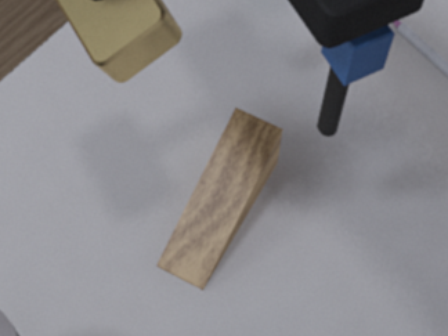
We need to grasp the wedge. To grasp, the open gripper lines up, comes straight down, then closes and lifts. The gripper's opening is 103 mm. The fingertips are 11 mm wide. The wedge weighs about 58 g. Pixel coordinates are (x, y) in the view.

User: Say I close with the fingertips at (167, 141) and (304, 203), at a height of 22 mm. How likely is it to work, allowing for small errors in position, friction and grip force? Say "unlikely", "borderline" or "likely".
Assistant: likely
